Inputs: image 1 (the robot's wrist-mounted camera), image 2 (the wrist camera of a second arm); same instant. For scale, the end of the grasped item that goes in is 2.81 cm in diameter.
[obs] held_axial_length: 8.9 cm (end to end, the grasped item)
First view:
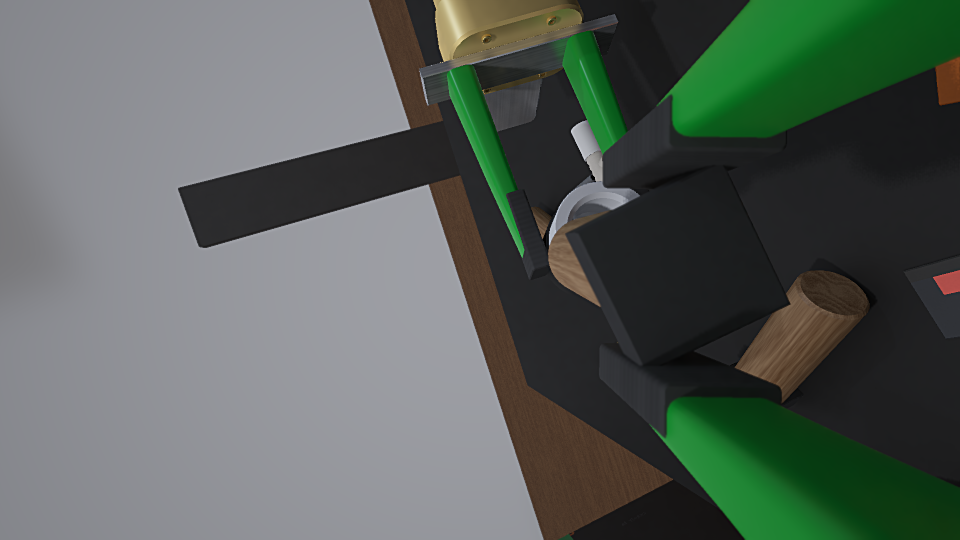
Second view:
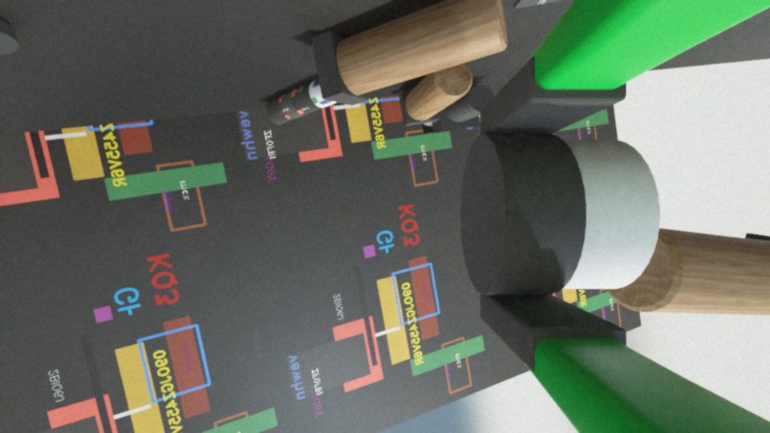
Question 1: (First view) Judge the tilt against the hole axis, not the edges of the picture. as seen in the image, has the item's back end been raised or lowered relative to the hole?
it's been lowered.

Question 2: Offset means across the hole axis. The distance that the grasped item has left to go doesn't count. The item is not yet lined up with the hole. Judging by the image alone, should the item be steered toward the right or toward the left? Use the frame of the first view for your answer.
Toward the right

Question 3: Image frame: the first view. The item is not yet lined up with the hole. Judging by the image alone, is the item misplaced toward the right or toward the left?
Toward the left

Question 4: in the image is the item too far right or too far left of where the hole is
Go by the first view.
too far left

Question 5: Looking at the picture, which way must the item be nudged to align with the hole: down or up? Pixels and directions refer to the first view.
Up

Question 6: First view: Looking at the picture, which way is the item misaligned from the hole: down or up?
Down
